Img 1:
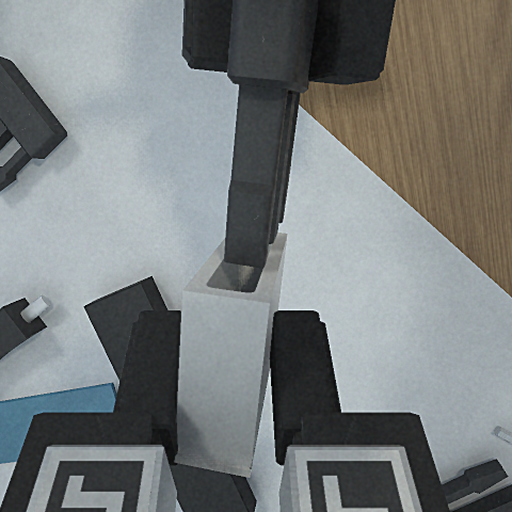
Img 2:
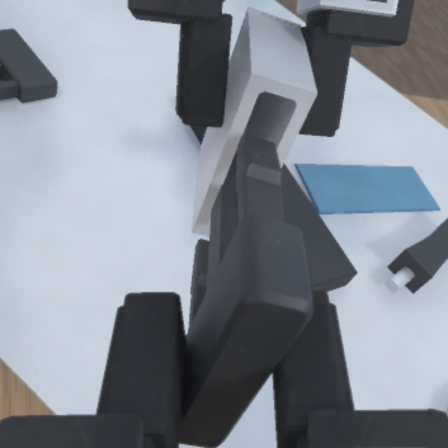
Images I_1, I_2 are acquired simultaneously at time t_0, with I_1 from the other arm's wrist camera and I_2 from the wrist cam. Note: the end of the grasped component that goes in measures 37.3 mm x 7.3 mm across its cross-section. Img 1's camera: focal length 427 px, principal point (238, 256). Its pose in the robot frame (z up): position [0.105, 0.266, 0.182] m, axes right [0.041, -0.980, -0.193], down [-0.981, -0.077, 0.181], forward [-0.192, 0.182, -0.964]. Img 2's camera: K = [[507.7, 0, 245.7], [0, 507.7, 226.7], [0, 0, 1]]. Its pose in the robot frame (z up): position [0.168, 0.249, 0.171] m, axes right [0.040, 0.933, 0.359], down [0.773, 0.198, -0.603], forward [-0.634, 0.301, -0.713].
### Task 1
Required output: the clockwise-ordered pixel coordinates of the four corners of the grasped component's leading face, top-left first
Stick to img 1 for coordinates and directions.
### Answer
(254, 215), (283, 219), (263, 268), (222, 262)
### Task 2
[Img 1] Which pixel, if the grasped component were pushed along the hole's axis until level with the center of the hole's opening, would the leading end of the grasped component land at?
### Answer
(257, 246)
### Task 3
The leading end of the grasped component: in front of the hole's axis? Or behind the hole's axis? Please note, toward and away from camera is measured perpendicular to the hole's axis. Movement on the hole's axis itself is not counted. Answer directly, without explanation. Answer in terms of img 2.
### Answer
Behind
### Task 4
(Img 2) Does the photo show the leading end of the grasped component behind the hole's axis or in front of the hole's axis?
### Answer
Behind
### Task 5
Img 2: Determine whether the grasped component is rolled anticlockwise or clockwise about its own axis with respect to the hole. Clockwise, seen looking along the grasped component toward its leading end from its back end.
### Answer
Clockwise
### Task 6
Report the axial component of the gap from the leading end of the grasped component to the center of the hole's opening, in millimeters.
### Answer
2.0 mm
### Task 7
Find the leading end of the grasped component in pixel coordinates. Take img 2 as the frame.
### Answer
(232, 200)
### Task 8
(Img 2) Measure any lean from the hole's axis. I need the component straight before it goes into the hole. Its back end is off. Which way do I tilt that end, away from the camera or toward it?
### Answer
Away from the camera.
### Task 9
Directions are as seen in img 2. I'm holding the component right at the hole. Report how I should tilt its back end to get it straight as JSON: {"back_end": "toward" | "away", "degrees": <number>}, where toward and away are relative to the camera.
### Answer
{"back_end": "away", "degrees": 3.3}
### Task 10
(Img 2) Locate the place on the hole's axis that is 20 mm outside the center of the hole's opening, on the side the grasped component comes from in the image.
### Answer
(249, 236)
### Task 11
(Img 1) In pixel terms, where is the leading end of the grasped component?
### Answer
(258, 237)
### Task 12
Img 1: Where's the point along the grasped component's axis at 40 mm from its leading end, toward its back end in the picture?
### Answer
(282, 24)
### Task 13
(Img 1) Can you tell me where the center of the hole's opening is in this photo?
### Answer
(247, 255)
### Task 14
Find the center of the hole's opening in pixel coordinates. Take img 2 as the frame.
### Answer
(247, 171)
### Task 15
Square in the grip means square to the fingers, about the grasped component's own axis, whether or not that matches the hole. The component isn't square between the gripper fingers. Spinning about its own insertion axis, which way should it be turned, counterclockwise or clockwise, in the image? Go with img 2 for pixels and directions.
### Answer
counterclockwise
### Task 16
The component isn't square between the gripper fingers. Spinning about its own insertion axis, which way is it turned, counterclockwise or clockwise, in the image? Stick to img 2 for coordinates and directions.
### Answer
clockwise
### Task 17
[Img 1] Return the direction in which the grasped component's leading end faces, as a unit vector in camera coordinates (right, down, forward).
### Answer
[-0.09, 0.93, 0.36]
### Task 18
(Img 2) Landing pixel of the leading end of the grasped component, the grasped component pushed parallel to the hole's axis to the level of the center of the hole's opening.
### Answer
(232, 194)
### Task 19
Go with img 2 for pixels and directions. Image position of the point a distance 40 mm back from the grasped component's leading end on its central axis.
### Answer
(231, 352)
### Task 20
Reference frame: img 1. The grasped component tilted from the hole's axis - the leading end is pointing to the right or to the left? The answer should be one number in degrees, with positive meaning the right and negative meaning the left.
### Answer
-0.8
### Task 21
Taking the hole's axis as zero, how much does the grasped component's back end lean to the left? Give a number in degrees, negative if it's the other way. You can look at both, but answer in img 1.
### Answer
-0.8
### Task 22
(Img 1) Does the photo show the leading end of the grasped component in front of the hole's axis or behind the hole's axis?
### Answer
Behind
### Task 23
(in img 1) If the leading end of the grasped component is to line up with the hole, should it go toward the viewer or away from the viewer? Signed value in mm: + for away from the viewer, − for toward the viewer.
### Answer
-7.2
